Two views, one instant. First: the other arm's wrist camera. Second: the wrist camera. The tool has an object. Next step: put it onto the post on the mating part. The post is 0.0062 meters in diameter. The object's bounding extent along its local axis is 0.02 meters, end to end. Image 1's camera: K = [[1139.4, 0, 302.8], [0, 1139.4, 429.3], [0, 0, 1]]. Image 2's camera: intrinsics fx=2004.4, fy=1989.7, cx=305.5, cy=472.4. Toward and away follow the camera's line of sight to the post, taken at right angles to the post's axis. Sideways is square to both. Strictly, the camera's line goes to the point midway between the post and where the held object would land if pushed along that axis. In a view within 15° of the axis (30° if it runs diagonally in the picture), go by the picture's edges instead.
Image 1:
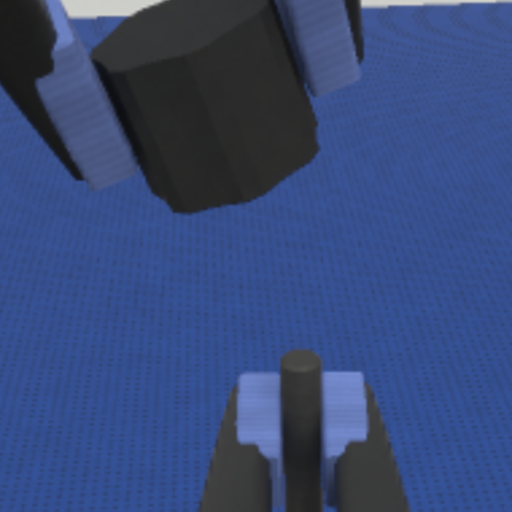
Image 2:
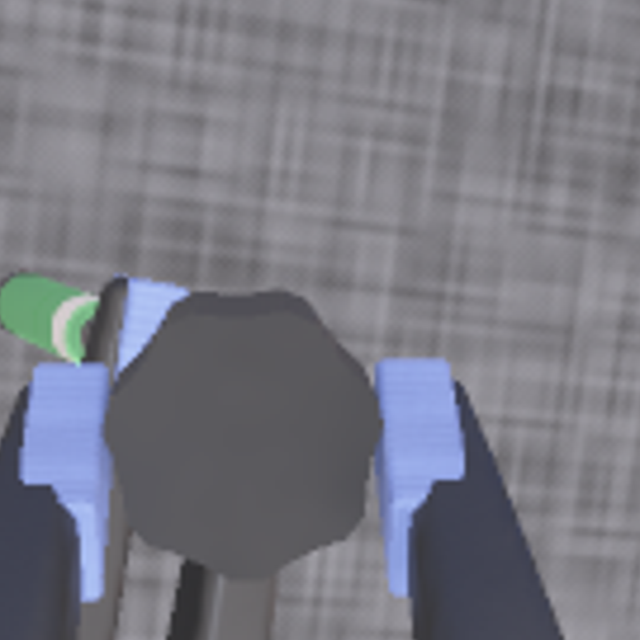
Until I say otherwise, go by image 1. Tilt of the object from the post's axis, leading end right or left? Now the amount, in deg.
right, 18°
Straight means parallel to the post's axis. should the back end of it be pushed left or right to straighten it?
right
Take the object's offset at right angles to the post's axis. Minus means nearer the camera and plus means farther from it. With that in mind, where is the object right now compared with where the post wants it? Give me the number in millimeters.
+1 mm
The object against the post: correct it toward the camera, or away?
toward the camera
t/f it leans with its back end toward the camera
true
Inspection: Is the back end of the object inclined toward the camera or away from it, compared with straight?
The back end is inclined 4° toward the camera.
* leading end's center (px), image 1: (237, 164)
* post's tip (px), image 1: (300, 357)
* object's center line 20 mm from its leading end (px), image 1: (180, 22)
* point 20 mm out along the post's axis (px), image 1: (297, 233)
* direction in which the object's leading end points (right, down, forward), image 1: [0.32, 0.73, 0.60]
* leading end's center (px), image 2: (242, 408)
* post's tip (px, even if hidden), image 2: (223, 389)
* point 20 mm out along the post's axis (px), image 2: (282, 414)
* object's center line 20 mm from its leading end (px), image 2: (243, 445)
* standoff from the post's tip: 30 mm
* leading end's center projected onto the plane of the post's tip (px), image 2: (158, 370)
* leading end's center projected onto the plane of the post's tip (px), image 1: (247, 355)
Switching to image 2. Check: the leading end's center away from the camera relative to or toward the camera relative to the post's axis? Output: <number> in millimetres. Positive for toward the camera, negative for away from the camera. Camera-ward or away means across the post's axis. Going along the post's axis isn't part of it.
8
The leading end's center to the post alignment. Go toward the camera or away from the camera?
away
